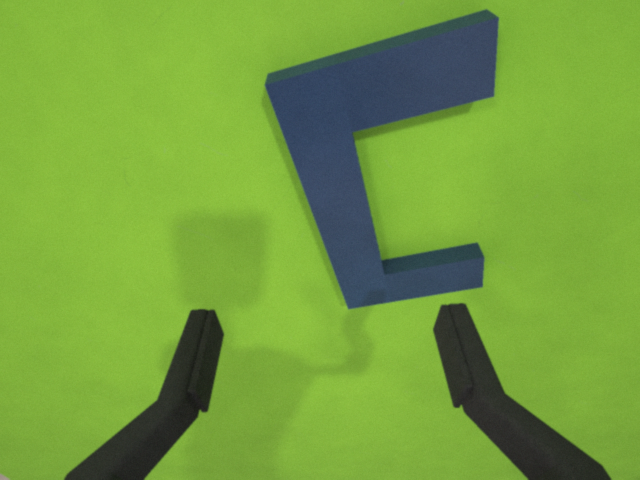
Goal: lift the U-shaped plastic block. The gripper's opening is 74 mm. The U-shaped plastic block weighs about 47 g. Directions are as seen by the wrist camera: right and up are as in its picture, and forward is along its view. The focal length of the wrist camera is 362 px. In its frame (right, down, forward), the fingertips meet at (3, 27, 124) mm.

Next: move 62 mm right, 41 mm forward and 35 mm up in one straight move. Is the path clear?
No.
